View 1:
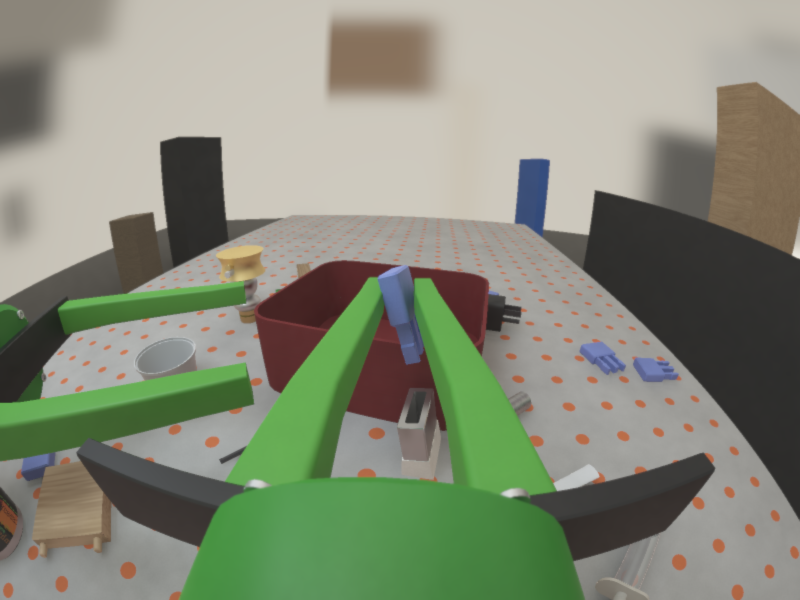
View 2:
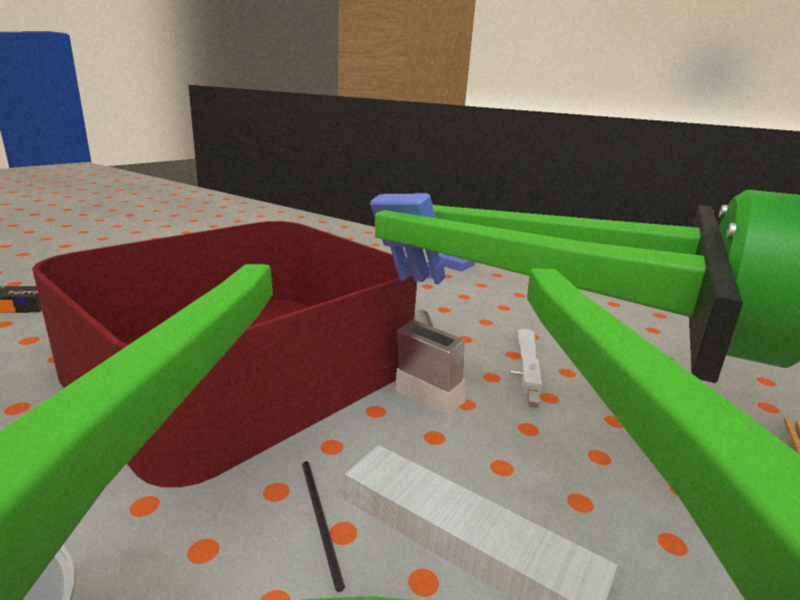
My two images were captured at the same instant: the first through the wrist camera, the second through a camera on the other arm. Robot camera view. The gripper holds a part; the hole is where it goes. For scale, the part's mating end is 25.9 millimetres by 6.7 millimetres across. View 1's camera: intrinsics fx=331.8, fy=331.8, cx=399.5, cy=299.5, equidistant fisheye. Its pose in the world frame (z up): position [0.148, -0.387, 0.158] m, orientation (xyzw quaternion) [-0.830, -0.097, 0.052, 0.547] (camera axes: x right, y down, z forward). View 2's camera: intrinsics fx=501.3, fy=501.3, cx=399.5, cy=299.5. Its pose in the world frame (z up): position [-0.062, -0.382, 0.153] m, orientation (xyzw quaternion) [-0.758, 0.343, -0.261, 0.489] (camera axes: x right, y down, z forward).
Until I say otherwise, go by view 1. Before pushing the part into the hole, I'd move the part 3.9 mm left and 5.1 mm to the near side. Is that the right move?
No. Swing the part's tail end 7 deg right and 12 deg to the near side, pivoting on its tip. Twist it 3 deg clockwise, as seen from its tail end. Then make that move, and guide it straight in.
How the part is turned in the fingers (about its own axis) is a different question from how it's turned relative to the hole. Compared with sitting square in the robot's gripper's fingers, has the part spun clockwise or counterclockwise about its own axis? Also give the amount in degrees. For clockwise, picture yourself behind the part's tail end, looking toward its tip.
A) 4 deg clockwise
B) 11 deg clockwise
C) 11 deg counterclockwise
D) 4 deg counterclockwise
B
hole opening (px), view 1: (416, 406)
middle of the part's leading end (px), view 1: (416, 354)
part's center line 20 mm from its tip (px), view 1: (406, 316)
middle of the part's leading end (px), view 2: (422, 278)
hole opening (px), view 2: (430, 334)
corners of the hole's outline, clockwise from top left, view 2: (405, 329), (413, 323), (455, 340), (447, 346)
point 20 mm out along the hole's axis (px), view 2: (429, 300)
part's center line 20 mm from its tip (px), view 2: (411, 242)
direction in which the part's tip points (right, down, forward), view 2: [0.27, 0.82, 0.51]
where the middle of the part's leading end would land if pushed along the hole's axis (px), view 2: (423, 328)
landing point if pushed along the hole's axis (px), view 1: (422, 399)
